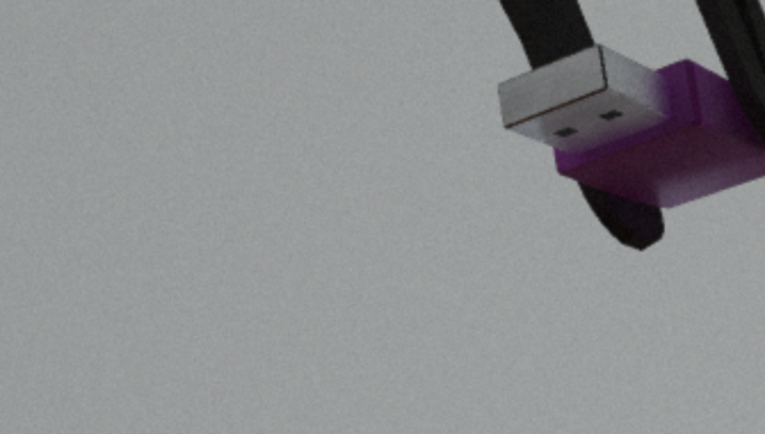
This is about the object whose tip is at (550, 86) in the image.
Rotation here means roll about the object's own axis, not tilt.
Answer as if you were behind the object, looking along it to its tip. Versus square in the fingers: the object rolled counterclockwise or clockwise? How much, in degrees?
counterclockwise, 13 degrees
